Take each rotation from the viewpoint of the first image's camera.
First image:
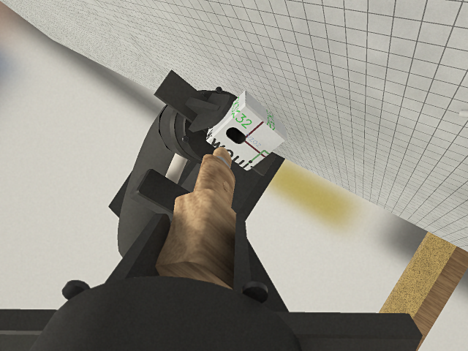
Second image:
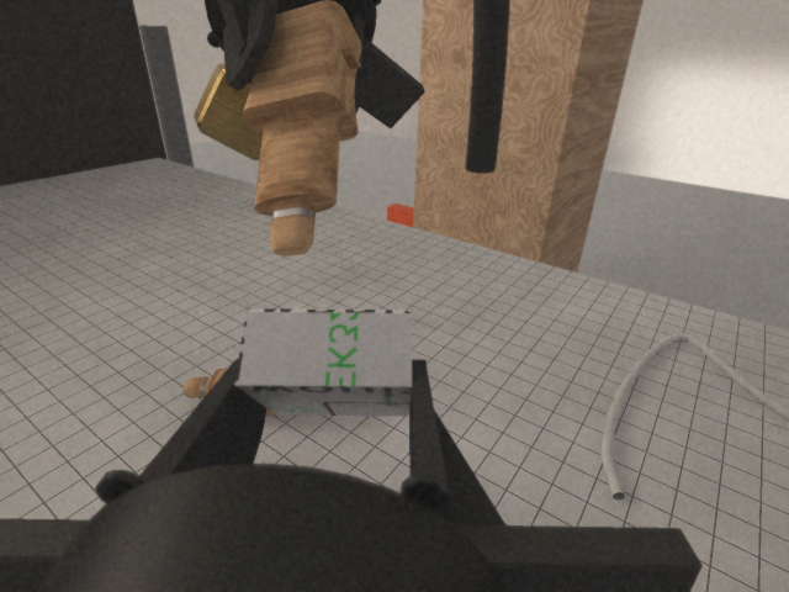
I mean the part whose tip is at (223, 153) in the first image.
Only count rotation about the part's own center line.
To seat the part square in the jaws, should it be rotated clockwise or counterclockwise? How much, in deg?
Clockwise, 29.4°
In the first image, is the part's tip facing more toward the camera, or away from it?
Away
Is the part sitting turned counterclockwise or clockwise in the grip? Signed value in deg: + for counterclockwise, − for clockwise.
+29.4
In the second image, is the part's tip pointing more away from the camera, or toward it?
Toward
